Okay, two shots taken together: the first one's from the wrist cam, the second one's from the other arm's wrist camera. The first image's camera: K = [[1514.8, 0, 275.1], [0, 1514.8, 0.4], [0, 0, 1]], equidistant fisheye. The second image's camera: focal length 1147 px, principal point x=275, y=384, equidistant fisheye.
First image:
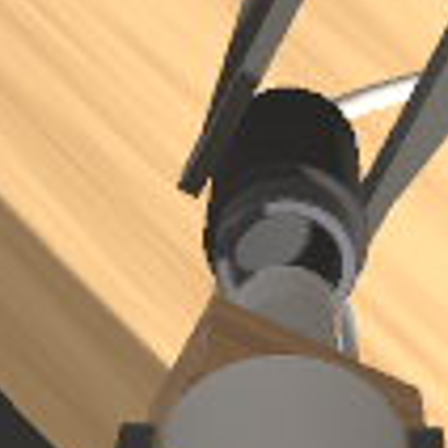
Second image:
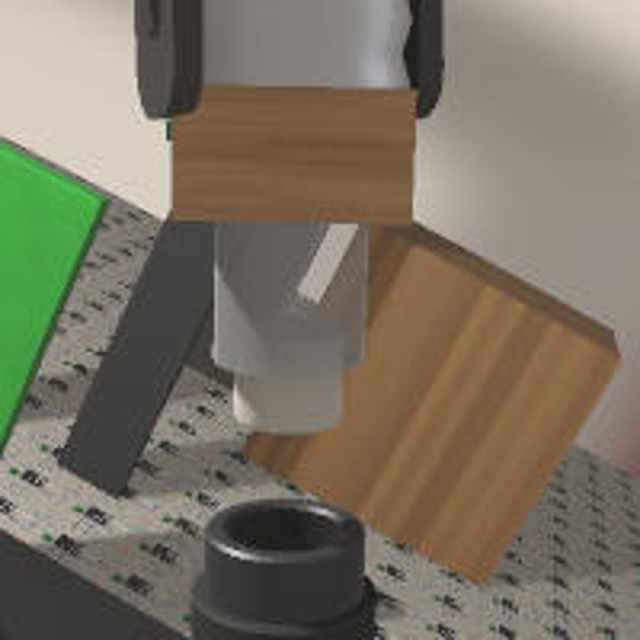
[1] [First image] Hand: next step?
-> It's lined up and straight, so slide it straight in.
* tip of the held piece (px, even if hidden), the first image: x=285, y=309
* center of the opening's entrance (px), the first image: x=285, y=265
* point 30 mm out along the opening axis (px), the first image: x=284, y=393
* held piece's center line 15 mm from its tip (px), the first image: x=284, y=375
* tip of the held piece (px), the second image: x=287, y=418
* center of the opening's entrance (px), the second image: x=285, y=526
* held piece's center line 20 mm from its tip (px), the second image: x=291, y=211
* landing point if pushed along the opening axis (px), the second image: x=285, y=526
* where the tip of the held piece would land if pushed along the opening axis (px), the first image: x=285, y=265
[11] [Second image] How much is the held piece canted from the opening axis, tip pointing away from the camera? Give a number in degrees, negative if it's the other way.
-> 0
